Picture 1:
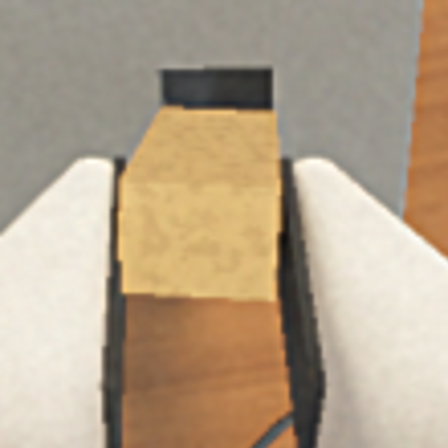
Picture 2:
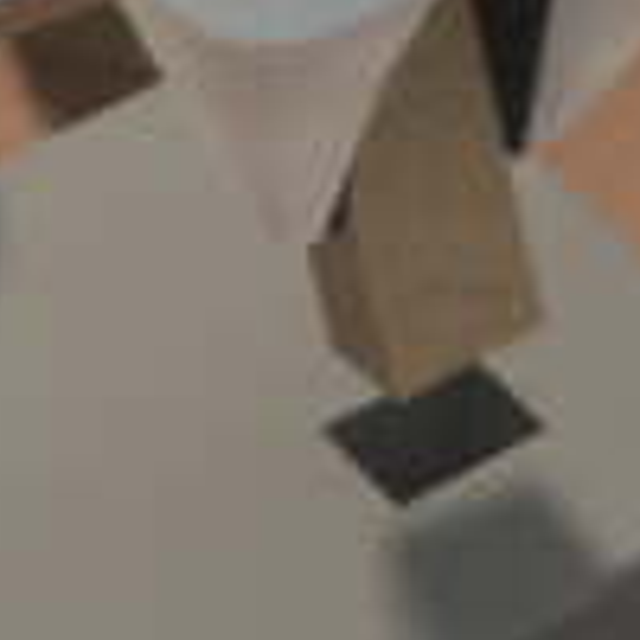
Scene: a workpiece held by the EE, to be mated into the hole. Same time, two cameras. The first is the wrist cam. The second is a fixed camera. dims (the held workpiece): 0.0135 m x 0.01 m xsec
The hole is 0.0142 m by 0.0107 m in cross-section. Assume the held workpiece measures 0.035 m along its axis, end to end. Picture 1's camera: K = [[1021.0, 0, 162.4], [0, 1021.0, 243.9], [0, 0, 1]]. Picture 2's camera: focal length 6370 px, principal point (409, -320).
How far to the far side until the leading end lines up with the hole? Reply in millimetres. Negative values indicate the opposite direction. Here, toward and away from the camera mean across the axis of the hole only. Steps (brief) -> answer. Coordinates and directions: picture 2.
Picture 2: leading end at (439, 336), hole at (434, 428)
Picture 1: leading end at (216, 152), hole at (215, 107)
Let g be the gap along the axis, d the offset away from picture 2's camera, and s the offset to the right in picture 2
s ≈ 0.6 mm
In picture 2 it looks 7.0 mm out along the axis: 0.7 g + 0.72 d = 7.0
In picture 1 it looks 5.2 mm out along the axis: 0.41 g - 0.76 d + 0.51 s = 5.2
Solving: g = 10.7 mm, d = -0.7 mm
So: 0.7
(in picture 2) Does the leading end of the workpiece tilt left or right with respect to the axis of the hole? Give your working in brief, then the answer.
Leading end at (439, 336)
20 mm back along its center line: (385, 120)
If it were straight, that would be at (433, 145)
The difference has a component of 47.8 px left
At about 13.4 px/mm, that's 47.8 / 13.4 = 3.6 mm
Its tail end leans asin(3.6 / 20) = 10° that way, so its leading end points right
So: right
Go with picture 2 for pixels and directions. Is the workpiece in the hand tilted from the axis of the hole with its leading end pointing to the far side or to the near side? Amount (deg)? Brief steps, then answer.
If it were straight, the workpiece would be seen about 45° from end-on
It's seen about 56° from end-on
Its tail end leans 56 - 45 = 11° to the far side, so its leading end points to the near side
So: 11° to the near side
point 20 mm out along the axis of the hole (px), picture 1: (216, 183)
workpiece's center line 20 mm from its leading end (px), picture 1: (207, 195)
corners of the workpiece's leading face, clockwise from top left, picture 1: (160, 108), (276, 112), (272, 195), (159, 190)
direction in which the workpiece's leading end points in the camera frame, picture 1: [0.10, -0.30, 0.95]
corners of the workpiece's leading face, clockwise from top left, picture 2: (331, 349), (478, 272), (547, 323), (398, 402)
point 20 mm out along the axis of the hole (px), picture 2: (428, 242)
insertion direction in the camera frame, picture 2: [0.02, 0.78, 0.63]
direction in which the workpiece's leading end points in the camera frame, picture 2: [0.20, 0.86, 0.47]
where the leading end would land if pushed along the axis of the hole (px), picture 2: (442, 434)
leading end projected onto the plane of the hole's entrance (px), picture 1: (216, 114)
